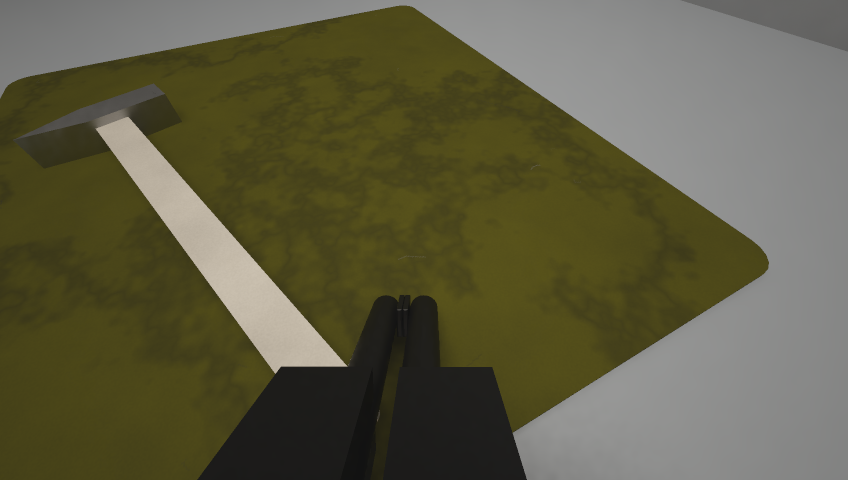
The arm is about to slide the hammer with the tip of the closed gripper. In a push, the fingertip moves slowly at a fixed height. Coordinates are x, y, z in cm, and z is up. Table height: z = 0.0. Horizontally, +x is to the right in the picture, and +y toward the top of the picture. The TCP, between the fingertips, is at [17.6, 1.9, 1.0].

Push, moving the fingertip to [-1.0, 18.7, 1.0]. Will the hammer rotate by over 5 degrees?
Yes
